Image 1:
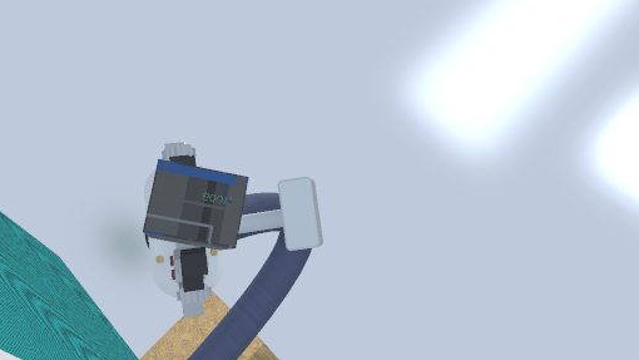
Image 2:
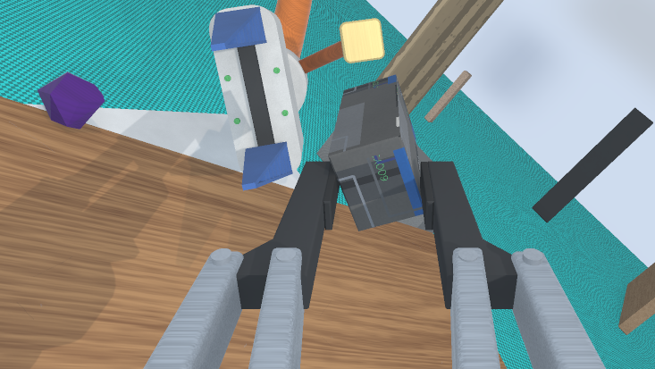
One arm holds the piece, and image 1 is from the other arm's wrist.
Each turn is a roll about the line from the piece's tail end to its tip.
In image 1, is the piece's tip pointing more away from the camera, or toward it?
Toward
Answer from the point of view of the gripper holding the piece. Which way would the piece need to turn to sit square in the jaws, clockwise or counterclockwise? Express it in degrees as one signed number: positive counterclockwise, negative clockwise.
-18
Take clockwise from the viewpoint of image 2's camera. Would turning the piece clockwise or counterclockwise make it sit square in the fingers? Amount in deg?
Clockwise, 18°
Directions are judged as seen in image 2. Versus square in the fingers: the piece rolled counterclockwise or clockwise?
Counterclockwise
